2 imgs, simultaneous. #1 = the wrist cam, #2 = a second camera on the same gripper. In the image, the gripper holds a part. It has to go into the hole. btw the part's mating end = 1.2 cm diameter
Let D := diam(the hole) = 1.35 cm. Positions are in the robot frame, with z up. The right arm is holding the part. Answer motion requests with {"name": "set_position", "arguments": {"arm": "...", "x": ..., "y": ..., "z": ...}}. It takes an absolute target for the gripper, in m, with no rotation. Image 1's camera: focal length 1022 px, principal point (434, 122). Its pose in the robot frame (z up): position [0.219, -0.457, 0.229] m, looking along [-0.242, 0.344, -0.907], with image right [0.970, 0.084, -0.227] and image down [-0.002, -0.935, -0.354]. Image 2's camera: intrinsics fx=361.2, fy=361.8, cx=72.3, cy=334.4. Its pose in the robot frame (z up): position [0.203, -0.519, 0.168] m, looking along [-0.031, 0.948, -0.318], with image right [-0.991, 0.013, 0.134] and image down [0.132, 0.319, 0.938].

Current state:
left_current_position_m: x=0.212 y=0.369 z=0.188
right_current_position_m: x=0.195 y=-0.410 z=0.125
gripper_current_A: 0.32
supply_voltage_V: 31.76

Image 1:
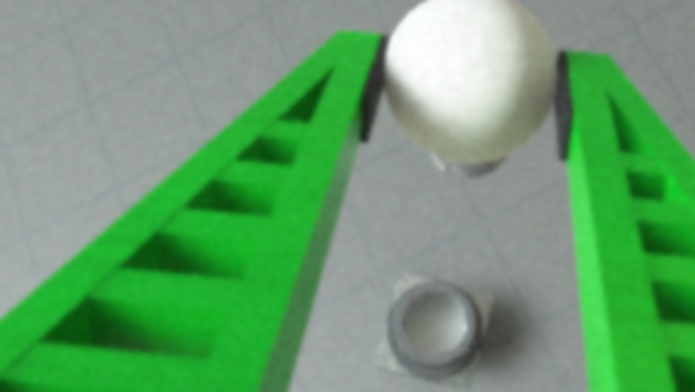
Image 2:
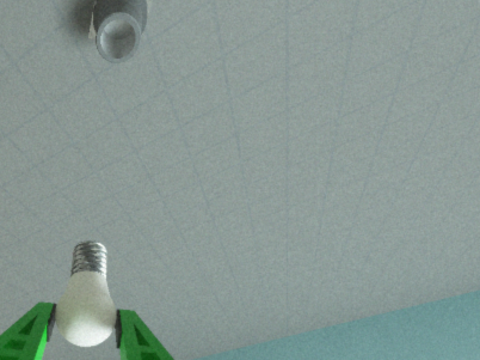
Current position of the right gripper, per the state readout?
x=0.195 y=-0.410 z=0.125
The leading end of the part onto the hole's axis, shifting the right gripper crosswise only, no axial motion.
{"name": "set_position", "arguments": {"arm": "right", "x": 0.192, "y": -0.425, "z": 0.125}}
